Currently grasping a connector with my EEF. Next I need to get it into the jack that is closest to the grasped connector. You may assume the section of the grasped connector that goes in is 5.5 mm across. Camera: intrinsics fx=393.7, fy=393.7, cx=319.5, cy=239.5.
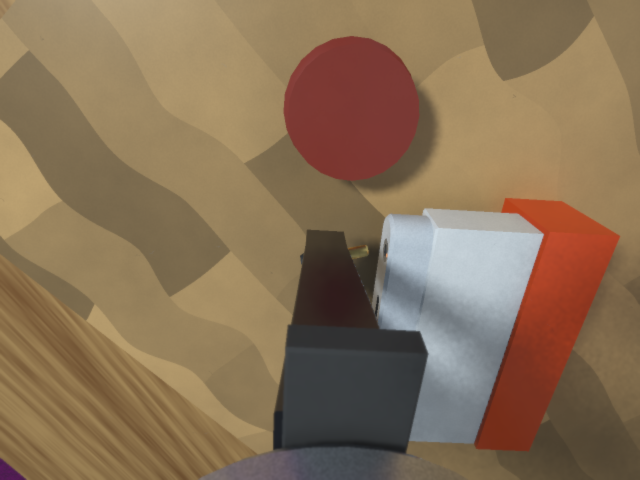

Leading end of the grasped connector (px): [368, 250]
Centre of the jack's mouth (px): [385, 250]
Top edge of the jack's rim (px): [385, 244]
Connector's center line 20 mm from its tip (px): [326, 258]
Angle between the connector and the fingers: 89°
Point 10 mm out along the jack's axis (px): [364, 249]
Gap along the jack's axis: 8.9 mm
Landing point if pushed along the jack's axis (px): [386, 251]

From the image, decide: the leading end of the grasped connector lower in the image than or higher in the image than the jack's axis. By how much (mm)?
0.4 mm lower

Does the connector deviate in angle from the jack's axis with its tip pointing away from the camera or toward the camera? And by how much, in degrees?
6° toward

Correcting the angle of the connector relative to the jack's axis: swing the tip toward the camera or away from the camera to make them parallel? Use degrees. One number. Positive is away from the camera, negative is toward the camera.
6

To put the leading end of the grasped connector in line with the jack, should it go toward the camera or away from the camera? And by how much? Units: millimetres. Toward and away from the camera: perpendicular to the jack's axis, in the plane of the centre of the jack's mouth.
Can't tell exactly from this view: somewhere between 3.0 mm toward and 8.0 mm away. I'd look again from closer, or from another side.

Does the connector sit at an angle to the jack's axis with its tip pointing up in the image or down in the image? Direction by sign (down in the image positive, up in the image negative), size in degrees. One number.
-14

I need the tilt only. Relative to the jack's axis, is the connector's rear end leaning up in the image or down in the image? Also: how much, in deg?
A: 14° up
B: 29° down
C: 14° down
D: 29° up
C
